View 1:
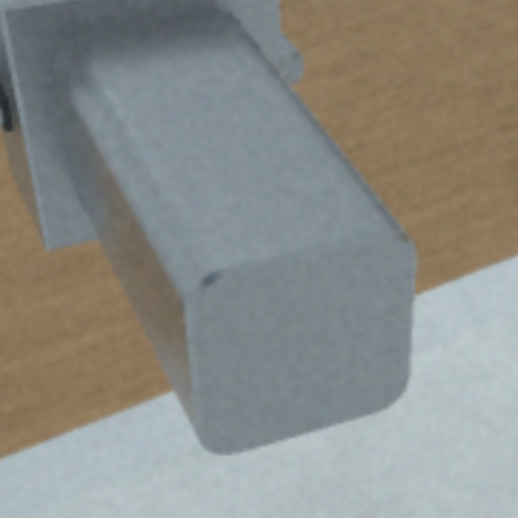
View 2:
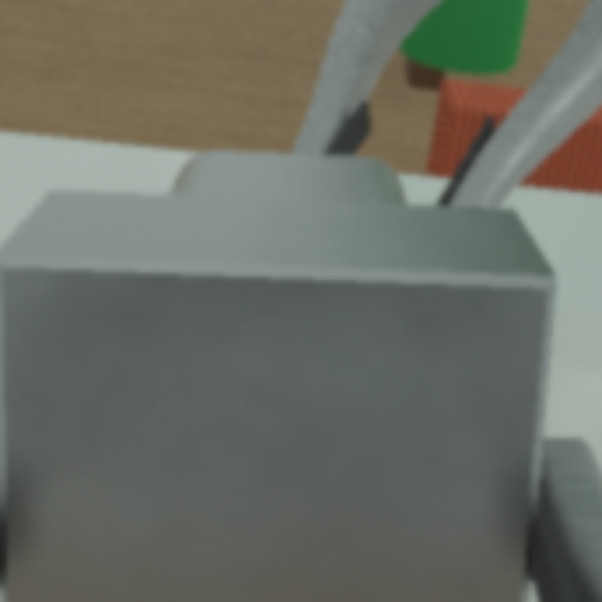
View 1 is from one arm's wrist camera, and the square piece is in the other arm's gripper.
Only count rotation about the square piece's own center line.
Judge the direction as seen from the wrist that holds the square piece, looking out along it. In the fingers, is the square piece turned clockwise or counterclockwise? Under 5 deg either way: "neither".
neither
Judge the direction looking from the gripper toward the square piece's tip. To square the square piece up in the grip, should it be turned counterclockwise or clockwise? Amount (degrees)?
Counterclockwise, 2 deg
